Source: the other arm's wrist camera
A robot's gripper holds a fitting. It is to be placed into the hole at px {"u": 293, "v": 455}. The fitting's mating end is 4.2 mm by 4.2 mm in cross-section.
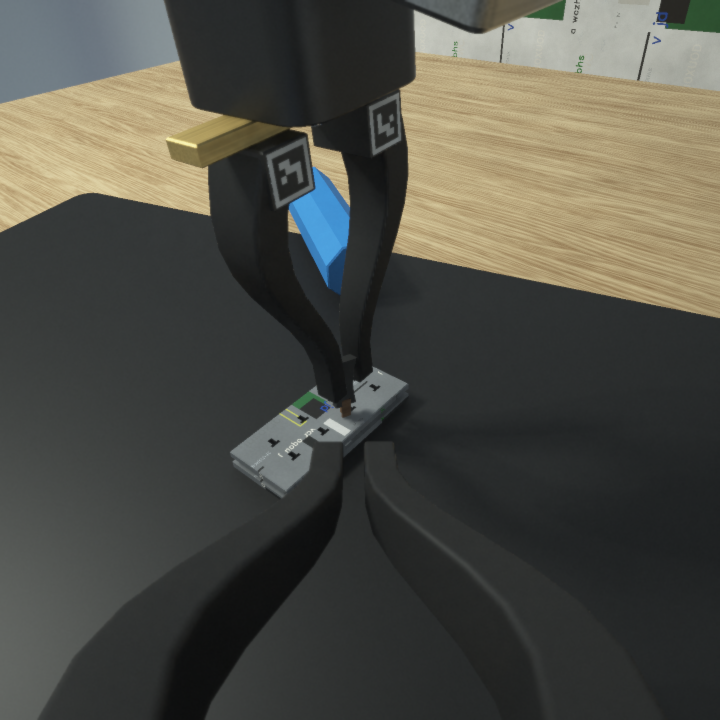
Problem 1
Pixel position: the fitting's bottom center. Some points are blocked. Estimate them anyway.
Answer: [344, 413]
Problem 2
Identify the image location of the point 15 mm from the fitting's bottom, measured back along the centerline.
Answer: [344, 386]
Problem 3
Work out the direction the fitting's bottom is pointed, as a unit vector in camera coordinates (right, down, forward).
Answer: [-0.01, 0.82, 0.58]
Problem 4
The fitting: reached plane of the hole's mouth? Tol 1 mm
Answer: Yes
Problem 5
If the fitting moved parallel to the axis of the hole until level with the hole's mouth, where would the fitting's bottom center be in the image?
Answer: [344, 414]
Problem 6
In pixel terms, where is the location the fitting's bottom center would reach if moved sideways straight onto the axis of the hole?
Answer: [293, 454]
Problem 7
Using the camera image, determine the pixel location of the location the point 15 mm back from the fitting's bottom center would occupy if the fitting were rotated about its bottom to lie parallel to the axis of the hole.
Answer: [342, 388]
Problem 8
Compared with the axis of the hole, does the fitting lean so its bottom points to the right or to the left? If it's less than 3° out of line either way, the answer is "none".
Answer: Left
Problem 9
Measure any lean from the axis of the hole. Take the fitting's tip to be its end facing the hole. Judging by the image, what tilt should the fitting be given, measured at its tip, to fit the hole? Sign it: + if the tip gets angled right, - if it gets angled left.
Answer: 4°
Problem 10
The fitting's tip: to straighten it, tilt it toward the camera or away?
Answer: Away, by 3°.
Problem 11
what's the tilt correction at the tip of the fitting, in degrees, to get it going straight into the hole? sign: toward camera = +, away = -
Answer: -3°
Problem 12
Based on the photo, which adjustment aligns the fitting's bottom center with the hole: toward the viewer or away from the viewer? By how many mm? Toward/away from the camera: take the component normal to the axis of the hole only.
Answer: 19.6 mm toward
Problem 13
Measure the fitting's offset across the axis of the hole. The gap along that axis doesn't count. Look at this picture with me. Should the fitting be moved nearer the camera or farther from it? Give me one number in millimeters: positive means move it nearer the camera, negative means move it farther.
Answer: +19.6 mm
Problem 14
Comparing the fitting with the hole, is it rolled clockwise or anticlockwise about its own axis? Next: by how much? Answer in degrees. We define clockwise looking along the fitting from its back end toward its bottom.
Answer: Can't tell exactly from this view: somewhere between 29° clockwise and 3° anticlockwise. A closer look or another angle would help.
